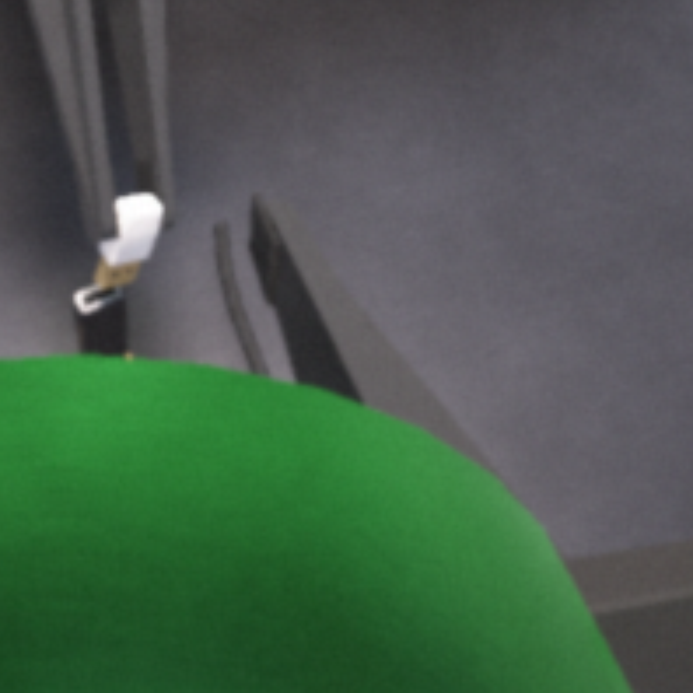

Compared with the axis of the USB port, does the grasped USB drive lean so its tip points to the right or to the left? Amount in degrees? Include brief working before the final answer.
Tip at x=113, y=280
30 mm back along its center line: x=139, y=207
If it were straight, that would be at x=111, y=225
The difference has a component of 29.6 px to the right
At about 3.52 px/mm, that's 29.6 / 3.52 = 8.4 mm
Its rear end leans asin(8.4 / 30) = 16° that way, so its tip points to the left
So: Left, 16°

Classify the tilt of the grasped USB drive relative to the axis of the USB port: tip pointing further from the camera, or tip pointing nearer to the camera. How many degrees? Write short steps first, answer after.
Tip at x=113, y=280
30 mm back along its center line: x=139, y=207
If it were straight, that would be at x=111, y=225
The difference has a component of 20.7 px further from the camera
At about 2.86 px/mm, that's 20.7 / 2.86 = 7.2 mm
Its rear end leans asin(7.2 / 30) = 14° that way, so its tip points nearer to the camera
So: Nearer, 14°

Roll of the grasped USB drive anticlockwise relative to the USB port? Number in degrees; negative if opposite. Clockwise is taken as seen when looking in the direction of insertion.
1

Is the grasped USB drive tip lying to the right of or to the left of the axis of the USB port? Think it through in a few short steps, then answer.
Tip at x=113, y=280, USB port at x=98, y=294
Gap along the axis ≈ 14.1 mm
Pushed straight in, it lands at x=115, y=303
Its miss has a component of 15.6 px to the right
Scale that way ≈ 3.09 px/mm
Offset = 15.6 / 3.09 = 5.0 mm
So: Right
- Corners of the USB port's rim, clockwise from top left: x=78, y=296, x=112, y=281, x=118, y=292, x=85, y=308
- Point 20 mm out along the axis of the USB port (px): x=96, y=261
